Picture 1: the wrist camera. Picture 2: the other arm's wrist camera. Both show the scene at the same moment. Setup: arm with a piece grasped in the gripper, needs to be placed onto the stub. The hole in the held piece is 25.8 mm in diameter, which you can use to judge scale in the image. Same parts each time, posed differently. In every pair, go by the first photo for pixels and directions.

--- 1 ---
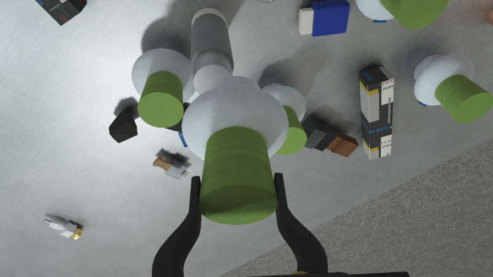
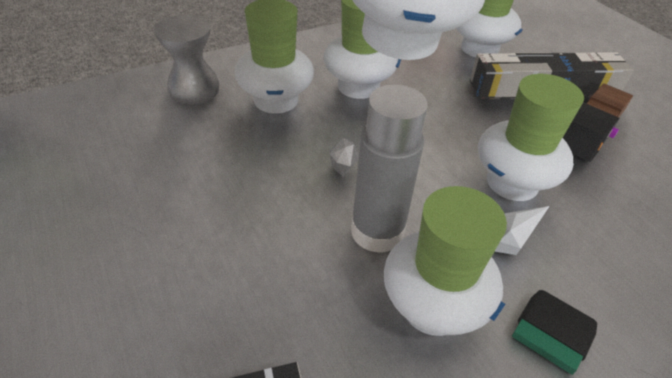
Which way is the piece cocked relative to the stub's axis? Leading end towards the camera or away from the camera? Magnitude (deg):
towards, 6 deg
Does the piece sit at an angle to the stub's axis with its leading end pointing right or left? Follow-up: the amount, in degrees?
right, 4 deg
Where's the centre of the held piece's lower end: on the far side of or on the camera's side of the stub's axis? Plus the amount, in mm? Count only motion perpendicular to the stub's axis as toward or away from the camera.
camera's side, 3 mm
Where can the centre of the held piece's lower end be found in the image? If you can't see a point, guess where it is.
(234, 98)
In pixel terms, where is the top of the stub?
(213, 82)

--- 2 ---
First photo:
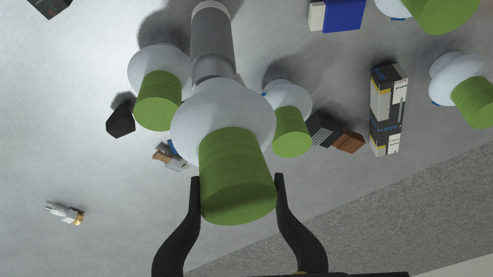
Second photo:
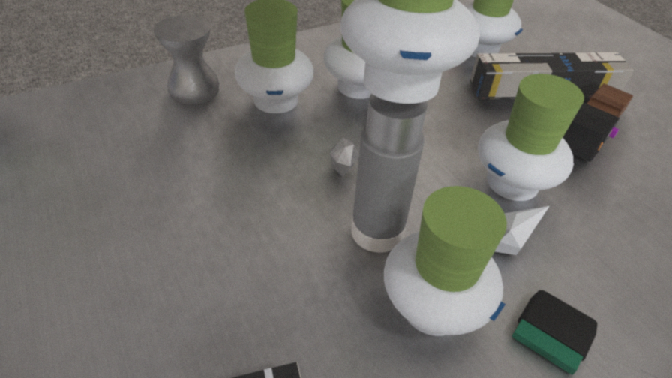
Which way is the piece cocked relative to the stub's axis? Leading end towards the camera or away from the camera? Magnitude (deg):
away, 1 deg
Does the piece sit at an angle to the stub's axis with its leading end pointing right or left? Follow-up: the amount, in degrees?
left, 6 deg
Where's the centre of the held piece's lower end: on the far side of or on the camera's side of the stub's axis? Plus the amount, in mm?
0 mm
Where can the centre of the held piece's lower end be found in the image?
(218, 100)
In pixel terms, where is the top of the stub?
(213, 92)

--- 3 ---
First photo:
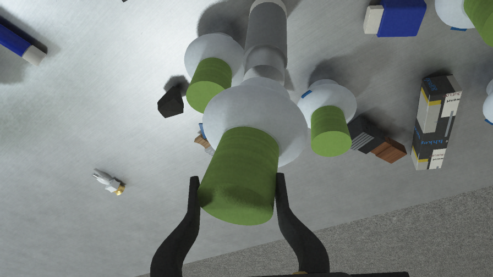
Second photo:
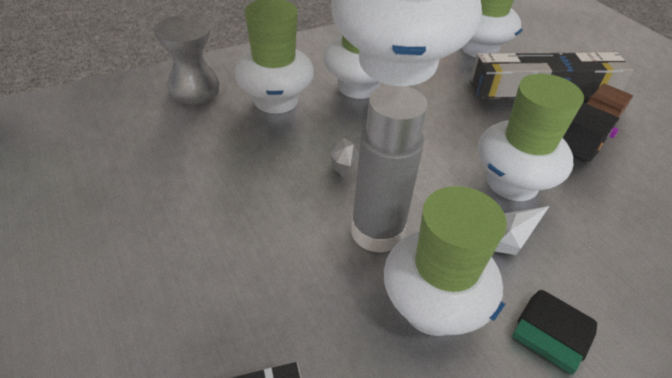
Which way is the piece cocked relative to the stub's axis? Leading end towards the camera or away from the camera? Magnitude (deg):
0 deg
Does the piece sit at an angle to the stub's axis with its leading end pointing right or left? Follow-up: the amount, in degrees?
right, 8 deg
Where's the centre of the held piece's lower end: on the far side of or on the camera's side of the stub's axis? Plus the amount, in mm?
camera's side, 3 mm
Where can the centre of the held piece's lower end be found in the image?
(262, 99)
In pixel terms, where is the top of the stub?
(263, 82)

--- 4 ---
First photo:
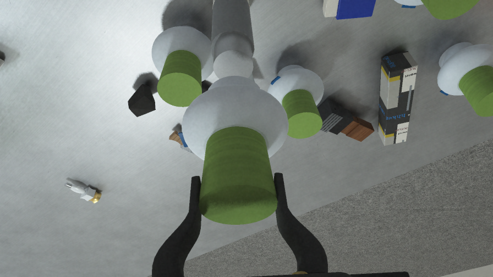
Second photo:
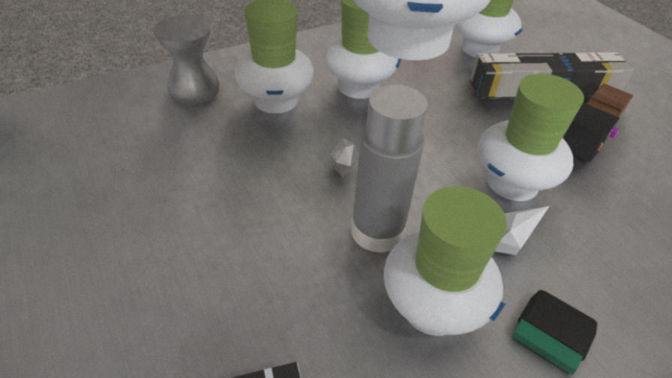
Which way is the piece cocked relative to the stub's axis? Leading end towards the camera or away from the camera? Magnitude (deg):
0 deg
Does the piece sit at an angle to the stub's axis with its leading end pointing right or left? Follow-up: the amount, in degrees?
0 deg
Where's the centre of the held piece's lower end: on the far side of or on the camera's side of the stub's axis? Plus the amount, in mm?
0 mm
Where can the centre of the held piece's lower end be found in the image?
(234, 98)
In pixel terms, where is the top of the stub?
(233, 67)
